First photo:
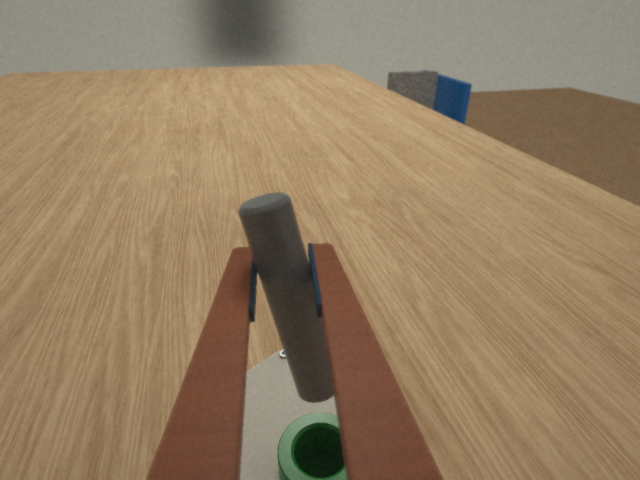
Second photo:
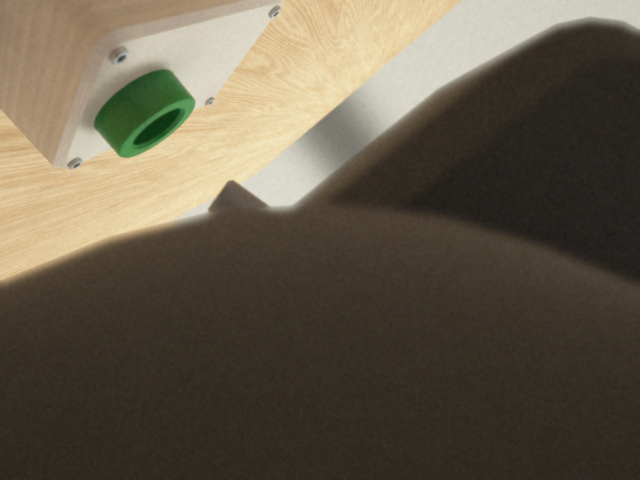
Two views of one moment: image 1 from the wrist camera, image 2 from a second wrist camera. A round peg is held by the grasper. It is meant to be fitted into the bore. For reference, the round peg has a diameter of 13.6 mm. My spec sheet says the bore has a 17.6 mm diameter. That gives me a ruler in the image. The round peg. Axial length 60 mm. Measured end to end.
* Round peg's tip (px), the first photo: [320, 388]
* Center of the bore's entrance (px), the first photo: [320, 449]
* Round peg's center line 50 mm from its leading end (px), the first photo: [274, 237]
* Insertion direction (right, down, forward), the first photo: [-0.01, 0.86, 0.50]
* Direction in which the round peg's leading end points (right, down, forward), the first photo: [0.24, 0.90, 0.36]
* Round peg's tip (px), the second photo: [217, 194]
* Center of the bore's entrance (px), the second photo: [159, 129]
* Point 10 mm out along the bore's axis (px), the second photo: [181, 155]
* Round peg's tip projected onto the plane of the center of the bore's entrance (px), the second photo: [162, 129]
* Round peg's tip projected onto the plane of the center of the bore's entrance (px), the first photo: [319, 441]
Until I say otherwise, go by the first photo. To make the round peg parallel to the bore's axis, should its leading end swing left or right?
Left
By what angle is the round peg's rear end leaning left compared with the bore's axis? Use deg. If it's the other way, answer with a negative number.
+14.1
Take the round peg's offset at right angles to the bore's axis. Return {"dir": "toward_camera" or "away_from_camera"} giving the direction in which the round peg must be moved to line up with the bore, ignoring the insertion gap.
{"dir": "toward_camera"}
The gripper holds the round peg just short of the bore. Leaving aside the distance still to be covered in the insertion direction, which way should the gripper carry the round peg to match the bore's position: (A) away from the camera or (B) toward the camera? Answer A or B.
B
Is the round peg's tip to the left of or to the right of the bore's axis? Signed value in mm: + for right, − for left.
-0.4
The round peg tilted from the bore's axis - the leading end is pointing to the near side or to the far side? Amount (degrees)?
Near side, 8.4°
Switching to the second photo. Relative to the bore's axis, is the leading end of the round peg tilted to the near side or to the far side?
Near side
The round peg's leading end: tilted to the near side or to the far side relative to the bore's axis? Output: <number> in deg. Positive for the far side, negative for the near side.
-6.4
